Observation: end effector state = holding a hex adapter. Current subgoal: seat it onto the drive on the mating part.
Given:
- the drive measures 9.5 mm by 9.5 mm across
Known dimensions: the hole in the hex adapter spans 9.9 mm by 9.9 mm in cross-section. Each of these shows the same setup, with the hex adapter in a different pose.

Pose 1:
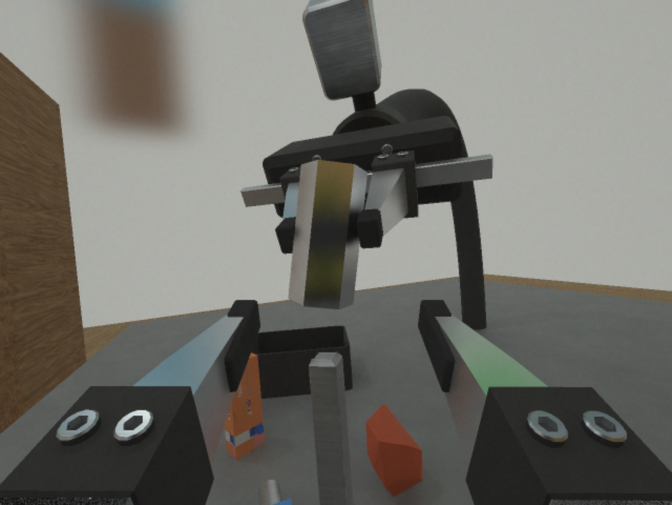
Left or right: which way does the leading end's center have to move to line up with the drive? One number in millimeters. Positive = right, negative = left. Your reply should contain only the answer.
+0.2
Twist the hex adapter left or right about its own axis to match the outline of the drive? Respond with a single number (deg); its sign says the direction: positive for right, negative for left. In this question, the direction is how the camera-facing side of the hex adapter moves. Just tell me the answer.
-17
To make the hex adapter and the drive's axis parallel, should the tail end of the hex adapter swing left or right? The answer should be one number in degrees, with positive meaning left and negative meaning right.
+10
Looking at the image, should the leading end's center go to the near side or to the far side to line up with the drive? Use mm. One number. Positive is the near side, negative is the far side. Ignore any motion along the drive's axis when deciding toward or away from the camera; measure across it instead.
+2.4
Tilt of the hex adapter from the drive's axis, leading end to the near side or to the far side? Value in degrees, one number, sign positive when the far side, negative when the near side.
+1
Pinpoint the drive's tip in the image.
[325, 355]
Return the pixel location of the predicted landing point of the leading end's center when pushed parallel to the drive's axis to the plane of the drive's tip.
[324, 353]
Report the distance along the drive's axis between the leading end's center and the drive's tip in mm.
17.7 mm

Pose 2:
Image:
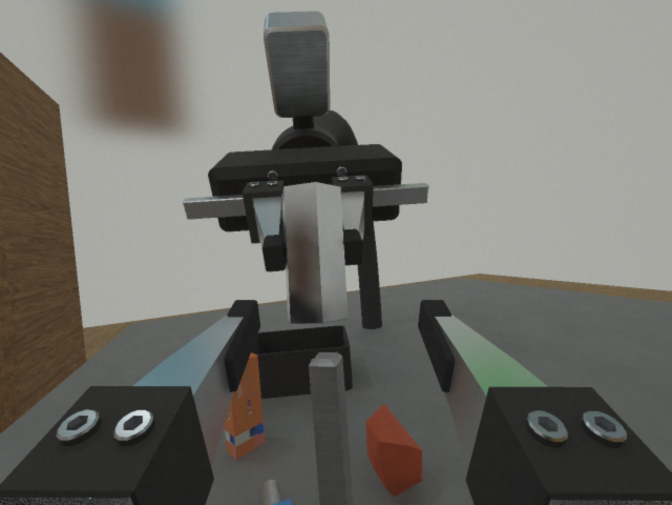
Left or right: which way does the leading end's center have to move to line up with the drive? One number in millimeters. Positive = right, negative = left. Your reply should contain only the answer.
+1.9
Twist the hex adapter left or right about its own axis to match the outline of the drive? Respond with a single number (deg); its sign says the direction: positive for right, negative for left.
+3
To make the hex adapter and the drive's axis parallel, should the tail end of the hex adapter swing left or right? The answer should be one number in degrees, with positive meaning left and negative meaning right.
+1
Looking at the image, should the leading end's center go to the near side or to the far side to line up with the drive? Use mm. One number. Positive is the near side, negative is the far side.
+4.4
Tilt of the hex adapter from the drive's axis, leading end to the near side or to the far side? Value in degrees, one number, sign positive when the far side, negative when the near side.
-5
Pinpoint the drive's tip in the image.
[325, 355]
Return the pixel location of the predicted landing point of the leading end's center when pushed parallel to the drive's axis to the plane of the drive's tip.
[319, 351]
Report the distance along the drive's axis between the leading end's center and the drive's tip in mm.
11.4 mm

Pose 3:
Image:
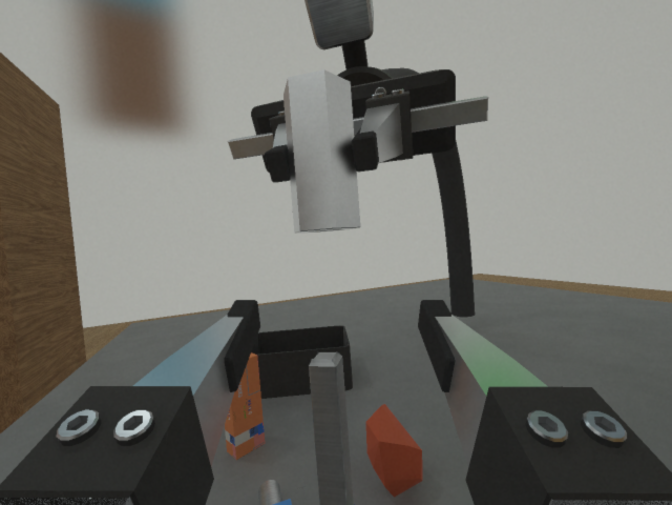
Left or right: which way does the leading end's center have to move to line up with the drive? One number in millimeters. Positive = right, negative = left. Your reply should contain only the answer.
-3.5
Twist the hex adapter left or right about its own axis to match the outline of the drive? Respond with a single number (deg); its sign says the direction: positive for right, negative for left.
0
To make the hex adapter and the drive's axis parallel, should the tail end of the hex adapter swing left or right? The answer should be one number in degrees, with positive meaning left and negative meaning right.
0
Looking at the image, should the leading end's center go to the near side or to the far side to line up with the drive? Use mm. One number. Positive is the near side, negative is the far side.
-2.5
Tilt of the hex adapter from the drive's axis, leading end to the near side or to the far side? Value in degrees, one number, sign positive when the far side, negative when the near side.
0
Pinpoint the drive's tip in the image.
[325, 355]
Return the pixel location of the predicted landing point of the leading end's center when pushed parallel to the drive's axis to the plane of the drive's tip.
[336, 357]
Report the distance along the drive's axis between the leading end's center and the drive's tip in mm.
41.5 mm

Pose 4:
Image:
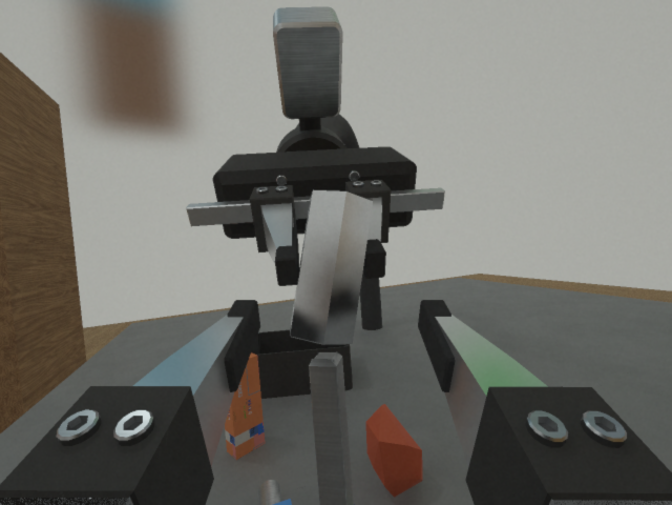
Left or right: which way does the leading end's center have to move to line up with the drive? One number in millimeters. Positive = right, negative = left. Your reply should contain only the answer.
+1.4
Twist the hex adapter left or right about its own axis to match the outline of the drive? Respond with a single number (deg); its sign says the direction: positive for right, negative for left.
+8
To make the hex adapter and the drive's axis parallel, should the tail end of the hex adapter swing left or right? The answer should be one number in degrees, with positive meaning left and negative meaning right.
+13
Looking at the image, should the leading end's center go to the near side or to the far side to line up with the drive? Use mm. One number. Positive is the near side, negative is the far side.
-4.2
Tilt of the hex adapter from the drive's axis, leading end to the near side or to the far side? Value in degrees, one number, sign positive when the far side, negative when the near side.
-6
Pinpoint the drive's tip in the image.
[325, 355]
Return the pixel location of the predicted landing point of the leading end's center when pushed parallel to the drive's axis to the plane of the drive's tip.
[321, 360]
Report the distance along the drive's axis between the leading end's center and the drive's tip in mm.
7.8 mm

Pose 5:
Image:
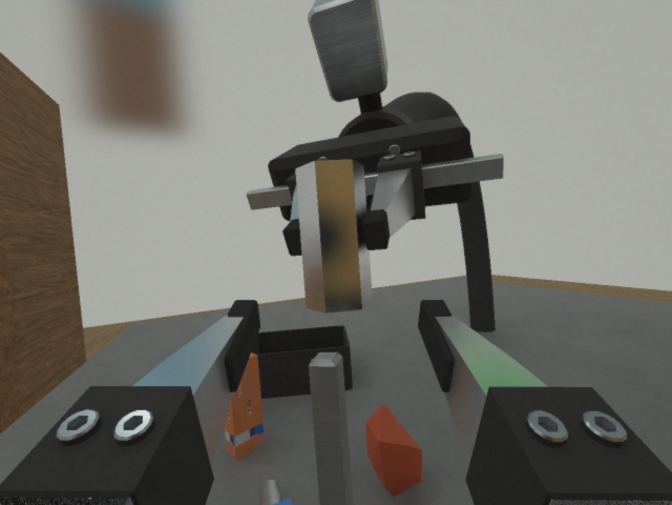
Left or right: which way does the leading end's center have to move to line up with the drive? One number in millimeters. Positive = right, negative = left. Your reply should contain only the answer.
-6.0
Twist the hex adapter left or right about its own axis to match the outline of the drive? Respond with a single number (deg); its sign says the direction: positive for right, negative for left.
-21
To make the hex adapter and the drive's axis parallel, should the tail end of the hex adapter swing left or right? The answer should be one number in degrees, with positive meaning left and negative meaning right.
0
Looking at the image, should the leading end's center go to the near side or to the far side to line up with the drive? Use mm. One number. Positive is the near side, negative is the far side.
-0.9
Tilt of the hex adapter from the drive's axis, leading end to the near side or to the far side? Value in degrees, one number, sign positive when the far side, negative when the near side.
+1
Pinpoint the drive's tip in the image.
[325, 355]
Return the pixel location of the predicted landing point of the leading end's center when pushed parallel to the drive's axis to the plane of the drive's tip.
[343, 354]
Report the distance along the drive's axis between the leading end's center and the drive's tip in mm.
16.7 mm

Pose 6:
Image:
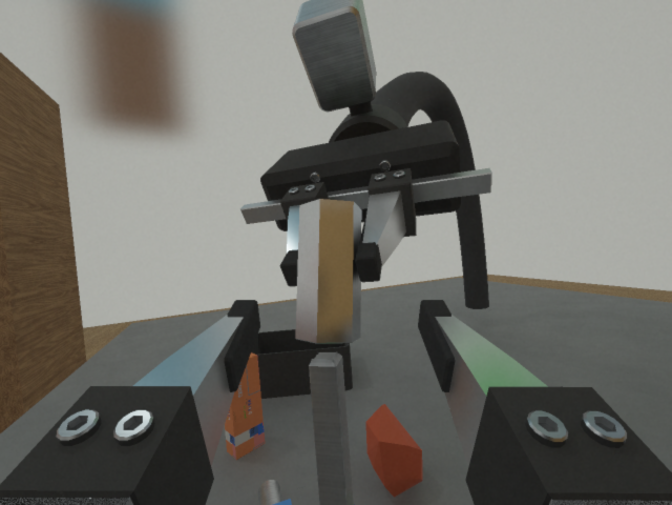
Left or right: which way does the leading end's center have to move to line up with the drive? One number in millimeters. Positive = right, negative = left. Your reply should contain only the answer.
-1.5
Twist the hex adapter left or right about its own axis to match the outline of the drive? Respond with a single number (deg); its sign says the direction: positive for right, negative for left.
-26
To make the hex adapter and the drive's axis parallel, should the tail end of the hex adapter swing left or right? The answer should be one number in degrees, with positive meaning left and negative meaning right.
+6
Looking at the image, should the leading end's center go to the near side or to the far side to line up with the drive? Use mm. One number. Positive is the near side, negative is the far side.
+0.4
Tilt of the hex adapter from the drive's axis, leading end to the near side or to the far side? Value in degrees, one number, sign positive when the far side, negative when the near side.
-9
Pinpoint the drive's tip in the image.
[325, 355]
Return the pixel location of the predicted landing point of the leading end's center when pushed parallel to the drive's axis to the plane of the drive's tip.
[330, 354]
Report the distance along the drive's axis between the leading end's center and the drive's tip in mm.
5.5 mm

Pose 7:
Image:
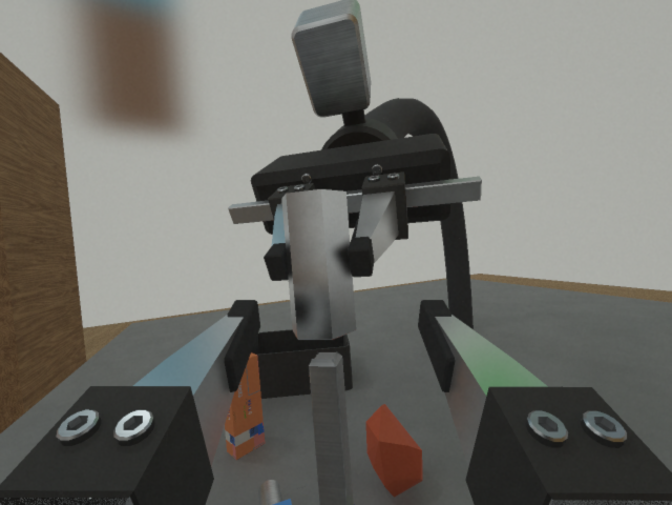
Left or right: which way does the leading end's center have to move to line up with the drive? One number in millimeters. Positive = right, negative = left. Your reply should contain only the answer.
0.0
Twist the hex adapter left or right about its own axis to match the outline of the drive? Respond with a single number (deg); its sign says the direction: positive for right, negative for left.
0
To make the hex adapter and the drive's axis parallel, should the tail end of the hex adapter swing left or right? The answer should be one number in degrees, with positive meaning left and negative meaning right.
0
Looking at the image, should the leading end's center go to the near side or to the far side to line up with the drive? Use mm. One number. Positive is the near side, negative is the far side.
0.0
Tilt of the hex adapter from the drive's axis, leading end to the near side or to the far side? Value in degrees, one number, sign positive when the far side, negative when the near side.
0
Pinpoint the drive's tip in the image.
[325, 355]
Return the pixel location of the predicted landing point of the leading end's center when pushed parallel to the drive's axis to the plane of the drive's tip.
[325, 355]
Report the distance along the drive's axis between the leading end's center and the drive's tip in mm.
8.4 mm

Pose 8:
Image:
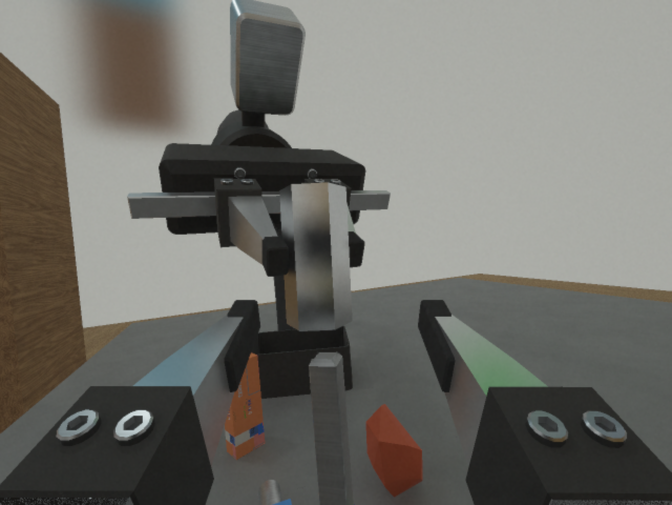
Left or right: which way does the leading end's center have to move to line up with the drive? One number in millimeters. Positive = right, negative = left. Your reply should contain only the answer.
+1.2
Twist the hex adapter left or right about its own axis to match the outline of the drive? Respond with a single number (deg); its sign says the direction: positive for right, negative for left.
-13
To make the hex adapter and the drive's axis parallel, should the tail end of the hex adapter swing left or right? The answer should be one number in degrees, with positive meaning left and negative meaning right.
+2
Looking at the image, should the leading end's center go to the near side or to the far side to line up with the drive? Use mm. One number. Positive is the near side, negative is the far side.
+1.3
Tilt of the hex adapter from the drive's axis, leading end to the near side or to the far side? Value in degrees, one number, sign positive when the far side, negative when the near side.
0
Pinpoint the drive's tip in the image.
[325, 355]
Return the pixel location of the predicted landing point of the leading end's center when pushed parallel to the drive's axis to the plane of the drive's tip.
[321, 354]
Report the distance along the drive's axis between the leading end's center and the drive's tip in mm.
10.8 mm
